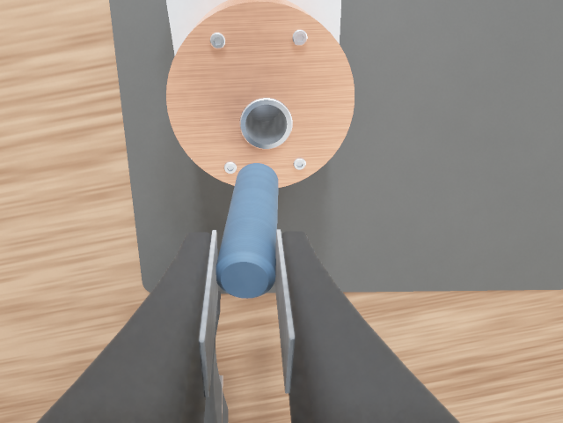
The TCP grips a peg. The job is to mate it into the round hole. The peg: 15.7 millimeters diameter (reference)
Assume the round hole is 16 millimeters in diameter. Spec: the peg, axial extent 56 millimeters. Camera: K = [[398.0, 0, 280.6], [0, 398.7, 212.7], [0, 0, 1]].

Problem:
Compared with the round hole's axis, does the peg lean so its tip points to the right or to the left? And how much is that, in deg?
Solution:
5 deg right
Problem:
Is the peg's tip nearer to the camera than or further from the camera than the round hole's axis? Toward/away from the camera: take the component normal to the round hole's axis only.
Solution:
further
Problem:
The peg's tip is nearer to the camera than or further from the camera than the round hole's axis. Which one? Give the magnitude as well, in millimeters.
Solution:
15.4 mm further
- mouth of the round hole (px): [266, 125]
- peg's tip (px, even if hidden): [257, 180]
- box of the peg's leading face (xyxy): [241, 165, 273, 194]
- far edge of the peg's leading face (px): [259, 194]
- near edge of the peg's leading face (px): [256, 165]
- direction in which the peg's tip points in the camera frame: [0.01, -0.53, 0.85]
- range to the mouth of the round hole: 15.7 cm
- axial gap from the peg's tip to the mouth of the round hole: 15.4 mm
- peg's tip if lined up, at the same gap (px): [268, 140]
